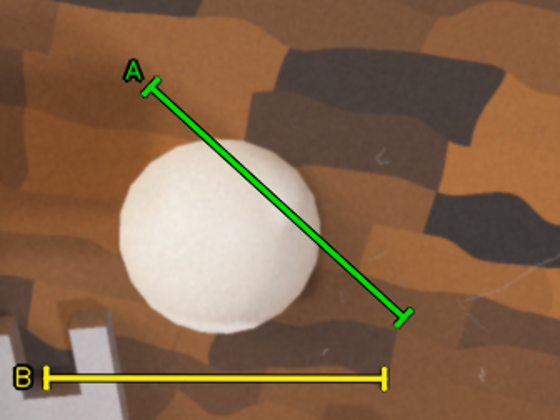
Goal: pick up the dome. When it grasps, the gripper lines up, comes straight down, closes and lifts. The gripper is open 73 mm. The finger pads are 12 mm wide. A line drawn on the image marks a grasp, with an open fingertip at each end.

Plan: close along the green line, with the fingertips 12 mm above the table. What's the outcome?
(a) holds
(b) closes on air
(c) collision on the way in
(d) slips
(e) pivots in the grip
d
